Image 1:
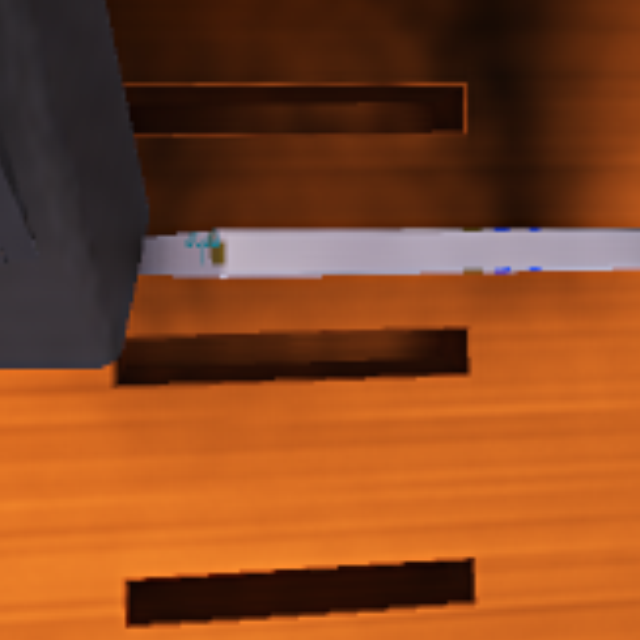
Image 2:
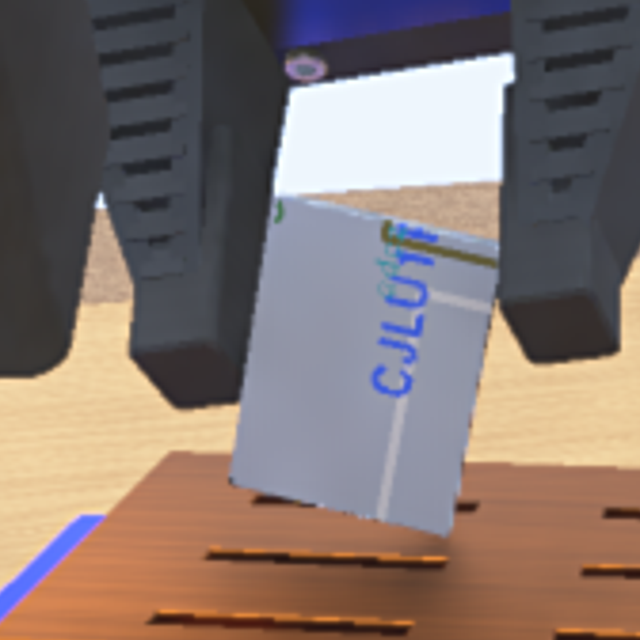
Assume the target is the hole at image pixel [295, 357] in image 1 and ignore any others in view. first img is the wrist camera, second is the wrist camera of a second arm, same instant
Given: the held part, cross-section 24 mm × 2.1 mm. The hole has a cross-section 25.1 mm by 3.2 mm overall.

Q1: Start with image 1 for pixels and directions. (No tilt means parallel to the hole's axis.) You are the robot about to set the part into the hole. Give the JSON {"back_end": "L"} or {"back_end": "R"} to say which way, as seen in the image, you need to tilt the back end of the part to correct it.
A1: {"back_end": "L"}

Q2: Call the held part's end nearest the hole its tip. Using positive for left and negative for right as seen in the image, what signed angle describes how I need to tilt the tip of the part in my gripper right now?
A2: -12°

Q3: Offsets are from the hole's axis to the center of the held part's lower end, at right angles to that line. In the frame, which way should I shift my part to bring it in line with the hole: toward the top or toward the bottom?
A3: bottom

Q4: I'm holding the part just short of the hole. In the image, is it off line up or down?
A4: up

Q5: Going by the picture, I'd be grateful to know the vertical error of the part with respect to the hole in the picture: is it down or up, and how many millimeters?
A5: Up, 7 mm

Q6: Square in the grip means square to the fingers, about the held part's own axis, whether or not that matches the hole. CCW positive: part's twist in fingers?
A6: +2°

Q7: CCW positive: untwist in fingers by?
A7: -2°
